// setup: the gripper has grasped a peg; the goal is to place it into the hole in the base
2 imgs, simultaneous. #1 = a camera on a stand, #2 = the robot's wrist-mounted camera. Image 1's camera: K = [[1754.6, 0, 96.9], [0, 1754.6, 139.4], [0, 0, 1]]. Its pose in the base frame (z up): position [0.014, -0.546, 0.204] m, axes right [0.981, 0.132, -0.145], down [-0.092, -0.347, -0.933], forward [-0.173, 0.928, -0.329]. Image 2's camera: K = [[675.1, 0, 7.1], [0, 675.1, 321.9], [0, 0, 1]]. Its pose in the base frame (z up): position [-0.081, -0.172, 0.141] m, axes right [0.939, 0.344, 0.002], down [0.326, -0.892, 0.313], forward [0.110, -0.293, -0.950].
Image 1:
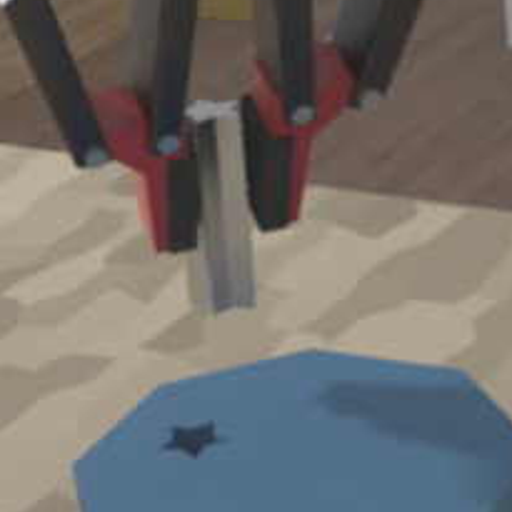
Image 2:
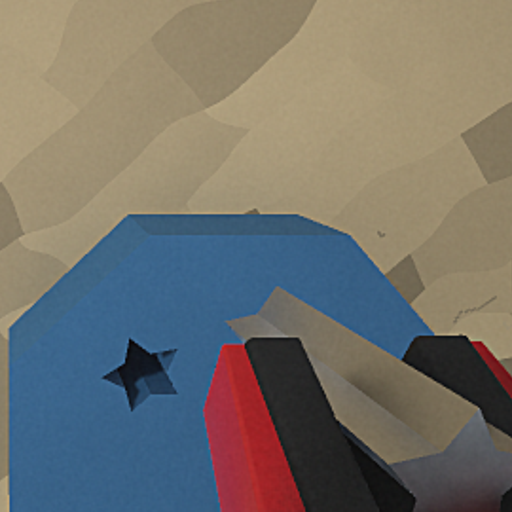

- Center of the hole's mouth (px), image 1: [193, 439]
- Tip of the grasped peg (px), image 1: [225, 300]
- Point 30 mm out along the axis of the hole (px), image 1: [175, 314]
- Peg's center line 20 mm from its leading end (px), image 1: [218, 217]
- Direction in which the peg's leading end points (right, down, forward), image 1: [0.10, 0.94, 0.32]
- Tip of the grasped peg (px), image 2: [271, 335]
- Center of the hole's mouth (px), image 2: [143, 374]
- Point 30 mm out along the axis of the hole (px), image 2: [180, 447]
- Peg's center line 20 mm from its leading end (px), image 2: [333, 384]
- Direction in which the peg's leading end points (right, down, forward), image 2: [-0.05, -0.31, 0.95]
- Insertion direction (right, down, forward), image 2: [0.00, -0.31, 0.95]
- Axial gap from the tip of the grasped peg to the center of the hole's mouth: 22.8 mm
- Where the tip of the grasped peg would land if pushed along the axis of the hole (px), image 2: [227, 296]
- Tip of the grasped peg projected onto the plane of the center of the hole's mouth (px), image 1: [238, 391]

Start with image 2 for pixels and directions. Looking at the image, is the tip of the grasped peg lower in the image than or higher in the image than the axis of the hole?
Higher

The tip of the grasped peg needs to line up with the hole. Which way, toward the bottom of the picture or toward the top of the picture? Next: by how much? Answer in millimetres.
16.3 mm down

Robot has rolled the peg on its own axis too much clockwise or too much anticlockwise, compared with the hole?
clockwise

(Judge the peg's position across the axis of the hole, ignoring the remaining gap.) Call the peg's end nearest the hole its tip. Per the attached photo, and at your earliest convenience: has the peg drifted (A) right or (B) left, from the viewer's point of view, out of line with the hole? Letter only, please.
A

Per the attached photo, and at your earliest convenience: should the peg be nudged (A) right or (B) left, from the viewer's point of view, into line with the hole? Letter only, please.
B

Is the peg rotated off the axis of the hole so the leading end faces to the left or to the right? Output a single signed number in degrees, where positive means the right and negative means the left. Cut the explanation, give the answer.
-3

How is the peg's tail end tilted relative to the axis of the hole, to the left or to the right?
Right

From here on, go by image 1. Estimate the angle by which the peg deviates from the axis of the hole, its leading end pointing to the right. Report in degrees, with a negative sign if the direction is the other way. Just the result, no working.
-2
